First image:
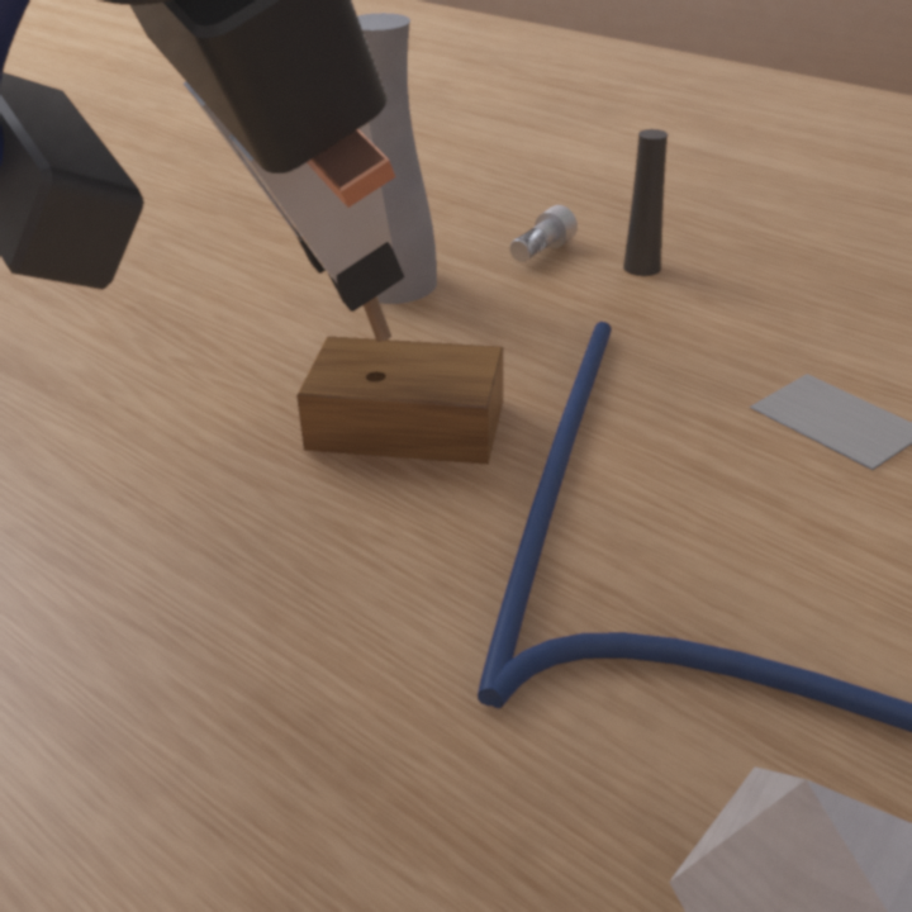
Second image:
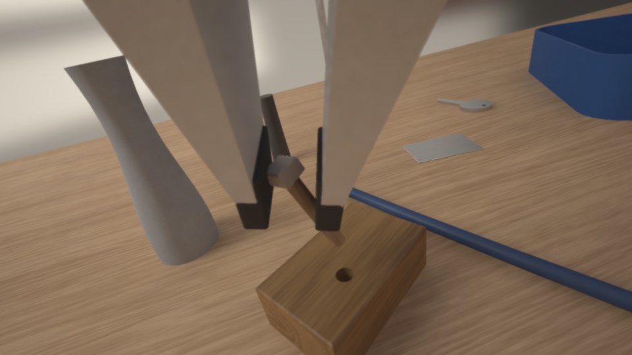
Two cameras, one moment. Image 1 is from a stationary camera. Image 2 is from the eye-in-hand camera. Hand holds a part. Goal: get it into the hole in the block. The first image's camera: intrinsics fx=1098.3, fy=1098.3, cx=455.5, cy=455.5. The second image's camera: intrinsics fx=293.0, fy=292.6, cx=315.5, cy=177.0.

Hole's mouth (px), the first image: [375, 376]
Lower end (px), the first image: [384, 338]
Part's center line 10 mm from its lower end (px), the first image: [372, 308]
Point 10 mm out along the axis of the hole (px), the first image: [373, 348]
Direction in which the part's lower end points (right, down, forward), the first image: [0.32, 0.87, 0.39]
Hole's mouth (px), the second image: [344, 274]
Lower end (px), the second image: [338, 240]
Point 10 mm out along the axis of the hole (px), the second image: [340, 253]
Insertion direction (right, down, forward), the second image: [0.18, 0.86, 0.48]
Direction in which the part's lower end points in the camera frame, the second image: [0.49, 0.68, 0.55]
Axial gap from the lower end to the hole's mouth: 12.2 mm
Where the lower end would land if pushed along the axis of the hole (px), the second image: [343, 266]
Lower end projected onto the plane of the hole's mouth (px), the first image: [386, 372]
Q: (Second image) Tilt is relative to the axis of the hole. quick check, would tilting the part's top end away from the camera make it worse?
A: no
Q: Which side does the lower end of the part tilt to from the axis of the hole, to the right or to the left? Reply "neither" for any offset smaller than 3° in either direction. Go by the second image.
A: Right
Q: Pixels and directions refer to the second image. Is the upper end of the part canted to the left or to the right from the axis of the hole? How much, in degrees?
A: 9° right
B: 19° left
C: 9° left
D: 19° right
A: B
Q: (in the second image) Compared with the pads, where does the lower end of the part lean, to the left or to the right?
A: Right
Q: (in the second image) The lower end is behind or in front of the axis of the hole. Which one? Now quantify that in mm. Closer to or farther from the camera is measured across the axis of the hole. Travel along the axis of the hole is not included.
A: Behind, 3.9 mm
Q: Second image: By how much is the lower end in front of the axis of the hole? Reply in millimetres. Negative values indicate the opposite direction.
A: -3.9
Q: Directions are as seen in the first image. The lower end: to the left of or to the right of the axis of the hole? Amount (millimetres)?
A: Right, 3.4 mm
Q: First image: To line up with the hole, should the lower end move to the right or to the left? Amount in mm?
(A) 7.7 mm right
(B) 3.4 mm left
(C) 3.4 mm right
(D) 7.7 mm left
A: B
